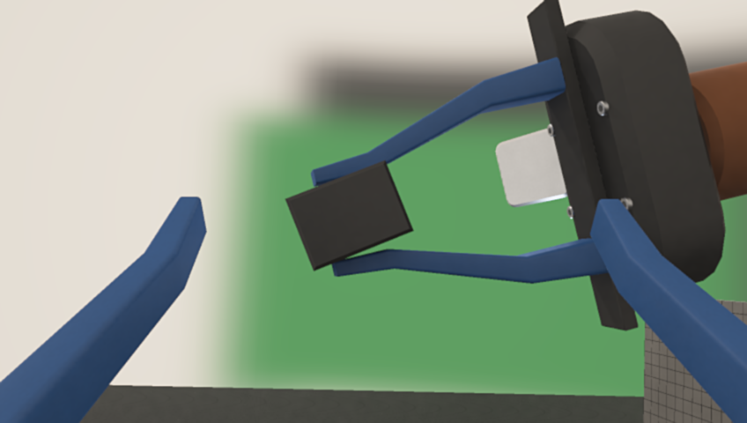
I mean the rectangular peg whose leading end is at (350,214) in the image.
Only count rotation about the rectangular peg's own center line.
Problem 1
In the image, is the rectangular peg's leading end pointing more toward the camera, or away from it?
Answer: Toward

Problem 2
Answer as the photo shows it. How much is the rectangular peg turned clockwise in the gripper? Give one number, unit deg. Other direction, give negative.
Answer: -8.7

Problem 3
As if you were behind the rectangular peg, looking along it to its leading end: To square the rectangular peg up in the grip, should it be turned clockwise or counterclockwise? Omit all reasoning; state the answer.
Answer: Counterclockwise

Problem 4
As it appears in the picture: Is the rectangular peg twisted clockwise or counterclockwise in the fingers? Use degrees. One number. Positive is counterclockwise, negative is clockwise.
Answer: +8.7
